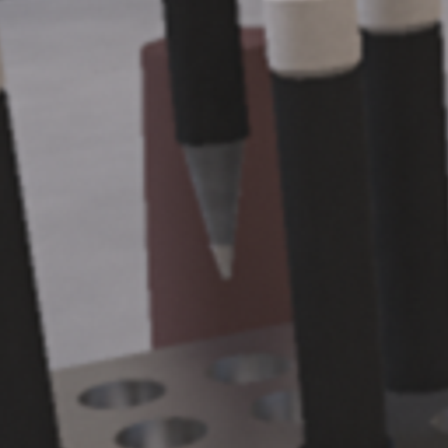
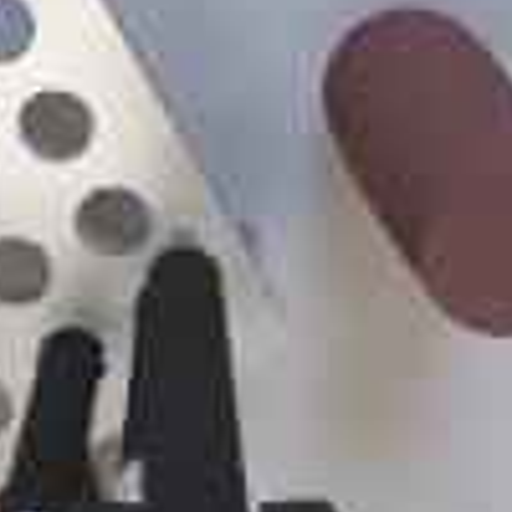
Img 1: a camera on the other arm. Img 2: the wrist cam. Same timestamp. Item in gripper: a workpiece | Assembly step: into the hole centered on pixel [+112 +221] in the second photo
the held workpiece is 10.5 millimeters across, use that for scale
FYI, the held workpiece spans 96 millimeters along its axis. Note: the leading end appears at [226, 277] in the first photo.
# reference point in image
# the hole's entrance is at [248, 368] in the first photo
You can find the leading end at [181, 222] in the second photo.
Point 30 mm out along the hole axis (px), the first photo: [226, 156]
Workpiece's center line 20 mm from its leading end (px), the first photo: [213, 138]
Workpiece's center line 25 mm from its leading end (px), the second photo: [184, 298]
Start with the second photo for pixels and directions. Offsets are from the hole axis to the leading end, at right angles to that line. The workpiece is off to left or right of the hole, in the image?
Right
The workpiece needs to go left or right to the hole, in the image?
Left
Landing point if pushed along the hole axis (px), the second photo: [182, 198]
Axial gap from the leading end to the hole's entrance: 10.0 mm
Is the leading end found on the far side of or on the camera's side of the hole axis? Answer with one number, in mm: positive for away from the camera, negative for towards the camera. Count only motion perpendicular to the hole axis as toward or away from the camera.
-5.4
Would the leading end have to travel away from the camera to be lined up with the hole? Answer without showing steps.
Yes
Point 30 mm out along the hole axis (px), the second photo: [96, 307]
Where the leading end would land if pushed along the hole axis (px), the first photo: [233, 344]
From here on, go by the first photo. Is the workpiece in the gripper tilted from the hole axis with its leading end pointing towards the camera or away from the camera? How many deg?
2° towards
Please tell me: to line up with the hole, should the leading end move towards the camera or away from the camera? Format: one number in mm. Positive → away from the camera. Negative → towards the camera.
-12.0
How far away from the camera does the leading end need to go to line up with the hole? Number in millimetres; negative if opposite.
-12.0
